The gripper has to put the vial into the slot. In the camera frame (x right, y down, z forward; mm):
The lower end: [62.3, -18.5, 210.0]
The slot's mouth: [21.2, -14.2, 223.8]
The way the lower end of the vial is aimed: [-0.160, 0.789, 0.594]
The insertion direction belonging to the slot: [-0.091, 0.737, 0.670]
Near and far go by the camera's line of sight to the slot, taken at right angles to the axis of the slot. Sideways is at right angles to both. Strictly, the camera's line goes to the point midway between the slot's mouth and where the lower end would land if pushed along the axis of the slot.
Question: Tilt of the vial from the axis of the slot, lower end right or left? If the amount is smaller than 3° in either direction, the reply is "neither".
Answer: neither
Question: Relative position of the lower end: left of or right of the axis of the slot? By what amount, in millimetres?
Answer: right, 40 mm
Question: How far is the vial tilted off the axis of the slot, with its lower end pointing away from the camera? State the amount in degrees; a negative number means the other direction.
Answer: -6
